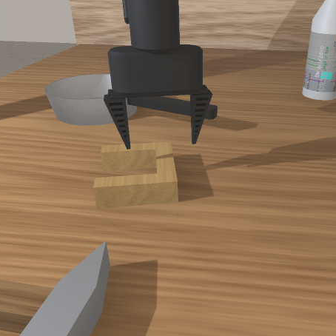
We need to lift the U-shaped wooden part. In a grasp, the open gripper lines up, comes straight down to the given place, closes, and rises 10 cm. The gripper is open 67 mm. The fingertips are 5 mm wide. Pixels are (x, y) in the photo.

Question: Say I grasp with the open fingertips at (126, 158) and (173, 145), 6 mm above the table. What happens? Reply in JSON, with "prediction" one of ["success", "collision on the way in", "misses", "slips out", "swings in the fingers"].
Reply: {"prediction": "collision on the way in"}
